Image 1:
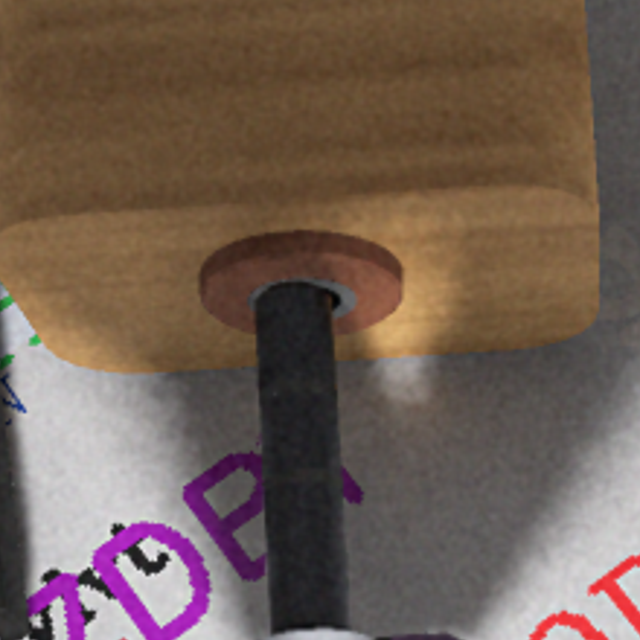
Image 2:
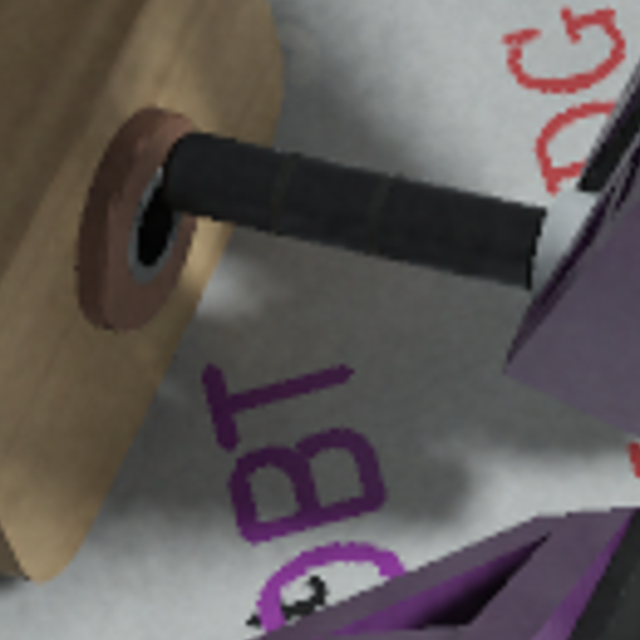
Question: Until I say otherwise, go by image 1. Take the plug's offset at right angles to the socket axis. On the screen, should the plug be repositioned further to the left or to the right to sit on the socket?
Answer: It should be repositioned further to the right.

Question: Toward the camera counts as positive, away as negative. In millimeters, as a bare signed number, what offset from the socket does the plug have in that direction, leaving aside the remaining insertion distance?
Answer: 8.6

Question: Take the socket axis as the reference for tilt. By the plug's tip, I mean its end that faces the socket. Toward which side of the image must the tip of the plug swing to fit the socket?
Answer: Right
